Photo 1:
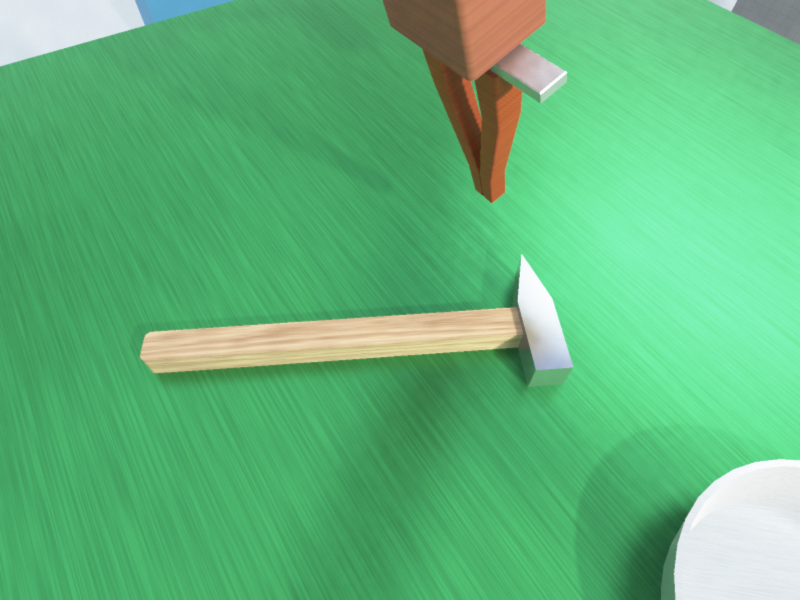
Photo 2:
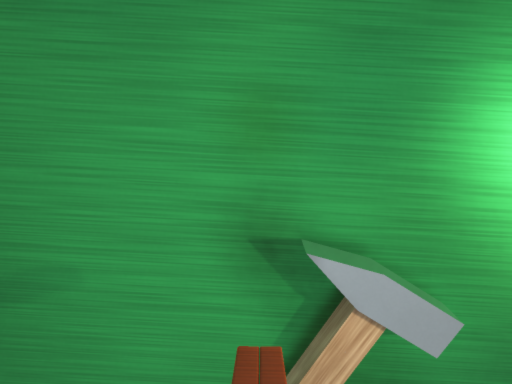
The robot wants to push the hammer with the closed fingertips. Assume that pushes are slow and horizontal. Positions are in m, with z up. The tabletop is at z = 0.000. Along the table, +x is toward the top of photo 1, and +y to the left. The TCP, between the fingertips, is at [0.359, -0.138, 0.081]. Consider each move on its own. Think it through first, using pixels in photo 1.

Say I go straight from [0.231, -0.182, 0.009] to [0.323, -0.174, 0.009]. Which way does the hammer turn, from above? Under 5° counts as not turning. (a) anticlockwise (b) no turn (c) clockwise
Center of mass: [506, 329]
Path: [563, 418] to [529, 298]
Looking along the push, its line passes 0.023 m right of the center of mass.
Pushing on the right turns it counterclockwise.
Answer: a

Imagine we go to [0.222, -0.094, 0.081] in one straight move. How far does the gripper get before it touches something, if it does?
Path of the gripper's tip: [490, 190] to [430, 380]
Height above the table: 0.081 m to 0.081 m
Nothing is in the way.
Answer: All the way

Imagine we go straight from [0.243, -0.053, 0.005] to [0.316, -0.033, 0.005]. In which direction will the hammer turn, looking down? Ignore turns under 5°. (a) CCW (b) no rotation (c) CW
Center of mass: [506, 329]
Path: [358, 402] to [336, 308]
Looking along the push, its line passes 0.111 m left of the center of mass.
Pushing on the left turns it clockwise.
Answer: c

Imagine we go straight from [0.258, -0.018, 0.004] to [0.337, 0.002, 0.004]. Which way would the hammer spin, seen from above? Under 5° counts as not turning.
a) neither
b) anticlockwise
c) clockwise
Center of mass: [506, 329]
Path: [307, 381] to [291, 285]
Looking along the push, its line passes 0.140 m left of the center of mass.
Pushing on the left turns it clockwise.
Answer: c

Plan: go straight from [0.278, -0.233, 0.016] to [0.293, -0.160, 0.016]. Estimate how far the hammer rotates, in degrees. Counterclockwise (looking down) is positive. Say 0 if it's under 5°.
Center of mass: [506, 329]
Path: [629, 348] to [517, 328]
The line of the push goes through the center of mass.
That leaves almost no lever to turn it.
Answer: 0

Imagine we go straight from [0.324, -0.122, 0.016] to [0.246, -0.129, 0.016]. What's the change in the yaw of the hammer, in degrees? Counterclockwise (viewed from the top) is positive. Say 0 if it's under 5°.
Center of mass: [506, 329]
Path: [459, 291] to [478, 390]
Looking along the push, its line passes 0.028 m right of the center of mass.
Pushing on the right turns it counterclockwise.
Answer: 59

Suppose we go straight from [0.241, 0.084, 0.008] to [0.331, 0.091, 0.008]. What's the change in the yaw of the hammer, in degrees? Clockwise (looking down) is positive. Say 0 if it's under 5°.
Center of mass: [506, 329]
Path: [144, 403] to [169, 289]
Looking along the push, its line passes 0.241 m left of the center of mass.
Pushing on the left turns it clockwise.
Answer: 15
